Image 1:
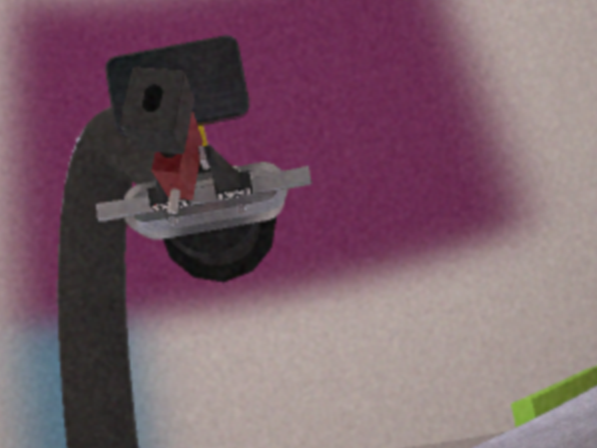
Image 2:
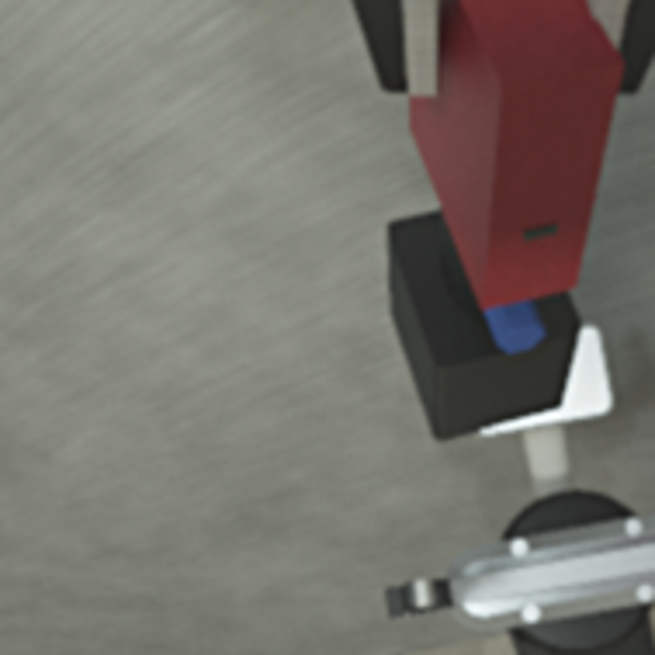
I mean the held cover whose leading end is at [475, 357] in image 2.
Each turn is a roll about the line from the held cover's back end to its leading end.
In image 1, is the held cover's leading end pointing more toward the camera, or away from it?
toward
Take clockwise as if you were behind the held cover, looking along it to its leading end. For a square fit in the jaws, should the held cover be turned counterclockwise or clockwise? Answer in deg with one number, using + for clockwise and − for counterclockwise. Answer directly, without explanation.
18
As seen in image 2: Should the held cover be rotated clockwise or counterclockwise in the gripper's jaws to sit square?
clockwise
